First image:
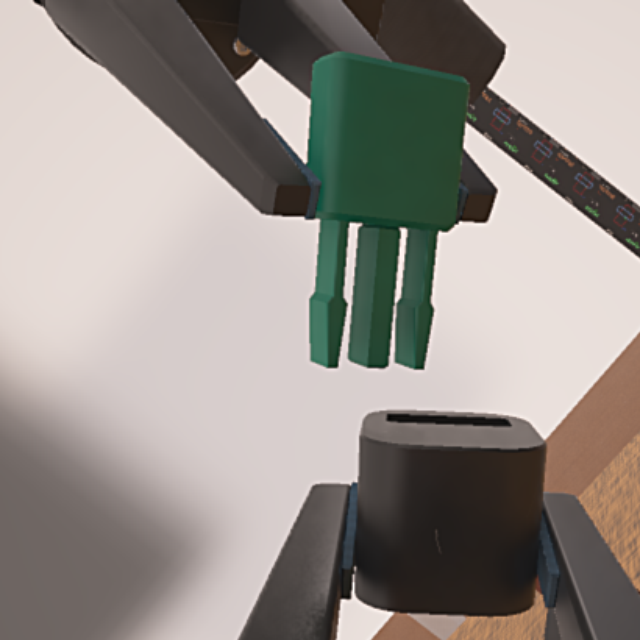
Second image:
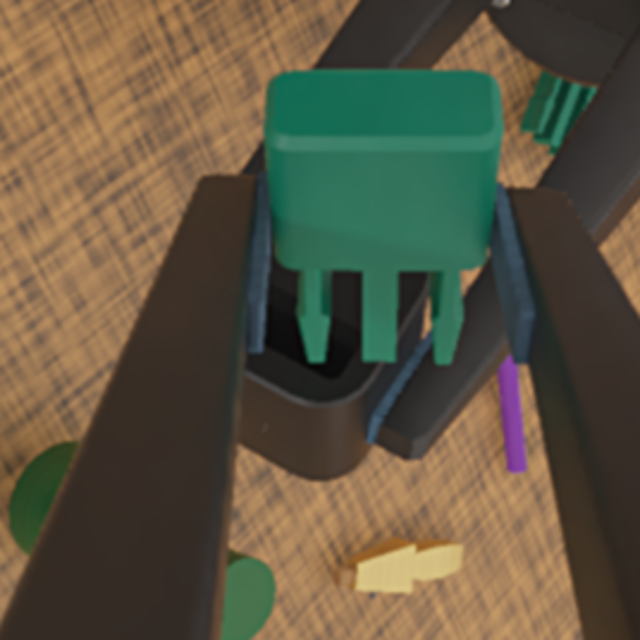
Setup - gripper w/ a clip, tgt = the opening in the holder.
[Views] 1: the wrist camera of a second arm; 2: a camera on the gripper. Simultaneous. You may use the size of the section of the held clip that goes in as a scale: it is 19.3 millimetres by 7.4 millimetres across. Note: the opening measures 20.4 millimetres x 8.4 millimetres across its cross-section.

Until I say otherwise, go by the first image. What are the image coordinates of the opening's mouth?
(448, 420)
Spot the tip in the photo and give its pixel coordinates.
(367, 365)
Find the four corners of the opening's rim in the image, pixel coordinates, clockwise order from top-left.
(386, 413), (506, 418), (513, 427), (385, 422)
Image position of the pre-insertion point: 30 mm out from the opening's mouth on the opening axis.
(458, 231)
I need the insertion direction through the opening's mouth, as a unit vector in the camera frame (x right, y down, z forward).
[-0.04, 0.98, 0.21]
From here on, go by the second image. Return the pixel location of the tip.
(379, 336)
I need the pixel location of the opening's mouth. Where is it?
(284, 322)
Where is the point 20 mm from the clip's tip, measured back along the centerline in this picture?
(380, 245)
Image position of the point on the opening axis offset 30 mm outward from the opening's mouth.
(281, 196)
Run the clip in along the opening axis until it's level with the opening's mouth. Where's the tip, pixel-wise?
(376, 367)
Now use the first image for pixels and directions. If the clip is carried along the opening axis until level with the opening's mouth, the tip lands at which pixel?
(365, 417)
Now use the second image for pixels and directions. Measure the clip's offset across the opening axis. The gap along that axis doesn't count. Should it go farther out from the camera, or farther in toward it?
Farther out from the camera, 6.0 mm.
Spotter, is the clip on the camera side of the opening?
Yes
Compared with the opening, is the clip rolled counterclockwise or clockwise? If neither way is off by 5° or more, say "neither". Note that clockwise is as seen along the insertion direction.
counterclockwise
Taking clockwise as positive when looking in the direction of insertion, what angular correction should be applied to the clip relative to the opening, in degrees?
29°
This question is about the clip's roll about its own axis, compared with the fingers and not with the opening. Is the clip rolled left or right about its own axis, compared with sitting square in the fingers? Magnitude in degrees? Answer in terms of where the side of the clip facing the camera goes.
0°
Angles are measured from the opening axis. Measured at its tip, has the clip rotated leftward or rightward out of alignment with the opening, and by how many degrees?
Rightward, 2°
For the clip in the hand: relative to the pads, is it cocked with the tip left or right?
right
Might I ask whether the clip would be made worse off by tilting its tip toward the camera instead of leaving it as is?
Yes
